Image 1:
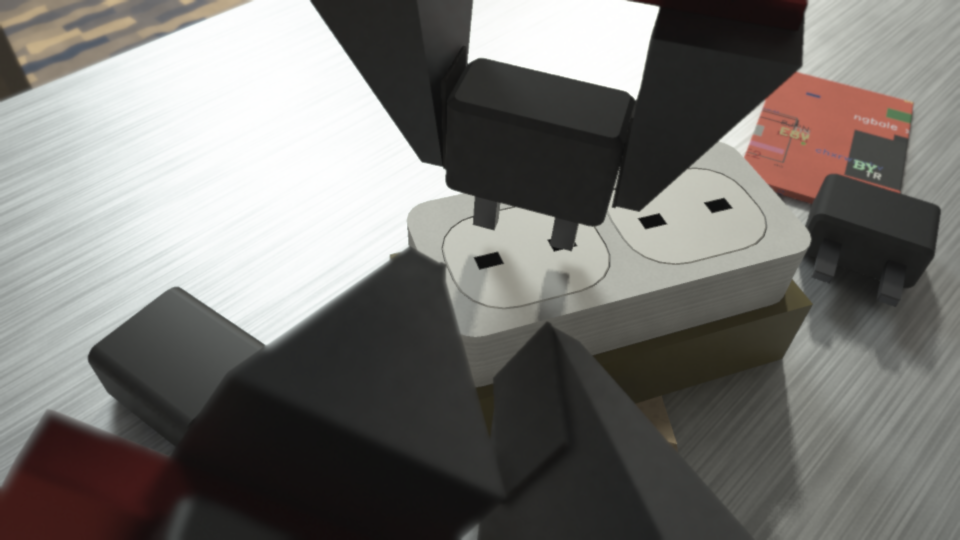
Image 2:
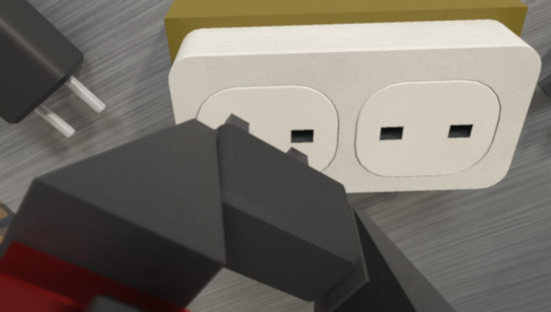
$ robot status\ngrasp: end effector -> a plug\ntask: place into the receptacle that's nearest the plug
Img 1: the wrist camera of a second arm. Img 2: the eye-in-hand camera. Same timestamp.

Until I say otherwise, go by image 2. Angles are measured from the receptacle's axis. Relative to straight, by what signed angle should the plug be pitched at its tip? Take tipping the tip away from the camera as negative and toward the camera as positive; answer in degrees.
-3°
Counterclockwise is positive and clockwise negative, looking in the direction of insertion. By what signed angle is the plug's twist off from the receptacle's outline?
-37°
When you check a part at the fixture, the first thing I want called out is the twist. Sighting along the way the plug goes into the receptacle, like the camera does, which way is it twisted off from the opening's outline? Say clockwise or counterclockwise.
clockwise
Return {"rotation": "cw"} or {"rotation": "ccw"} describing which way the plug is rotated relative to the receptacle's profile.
{"rotation": "cw"}
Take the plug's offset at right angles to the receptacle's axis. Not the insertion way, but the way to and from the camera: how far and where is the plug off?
2 mm too close to the camera
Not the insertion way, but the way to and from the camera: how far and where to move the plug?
2 mm farther from the camera
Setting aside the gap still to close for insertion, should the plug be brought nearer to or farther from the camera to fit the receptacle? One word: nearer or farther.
farther
